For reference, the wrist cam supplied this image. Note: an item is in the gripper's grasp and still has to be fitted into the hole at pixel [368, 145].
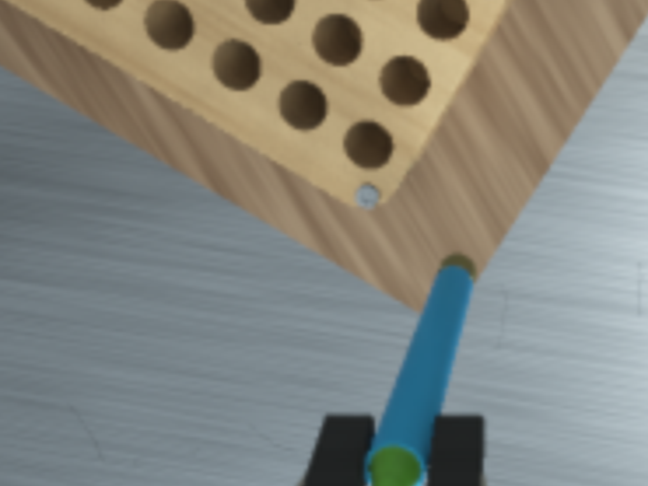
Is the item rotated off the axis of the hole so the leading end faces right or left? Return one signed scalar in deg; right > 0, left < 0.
-3
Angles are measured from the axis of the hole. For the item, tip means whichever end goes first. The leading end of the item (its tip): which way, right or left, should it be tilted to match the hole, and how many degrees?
Right, 3°
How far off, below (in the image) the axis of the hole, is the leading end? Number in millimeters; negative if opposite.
+31
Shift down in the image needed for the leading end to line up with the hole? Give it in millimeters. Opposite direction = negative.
-31
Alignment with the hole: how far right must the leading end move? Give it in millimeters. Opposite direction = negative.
-24
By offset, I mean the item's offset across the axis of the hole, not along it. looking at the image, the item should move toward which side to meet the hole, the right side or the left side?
the left side
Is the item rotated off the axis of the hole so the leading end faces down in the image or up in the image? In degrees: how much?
down, 3°
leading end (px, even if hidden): (457, 270)
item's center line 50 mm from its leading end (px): (436, 339)
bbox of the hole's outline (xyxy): [343, 120, 393, 169]
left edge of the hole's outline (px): (343, 144)
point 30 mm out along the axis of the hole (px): (339, 174)
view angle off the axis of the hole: 18°
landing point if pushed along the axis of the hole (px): (461, 262)
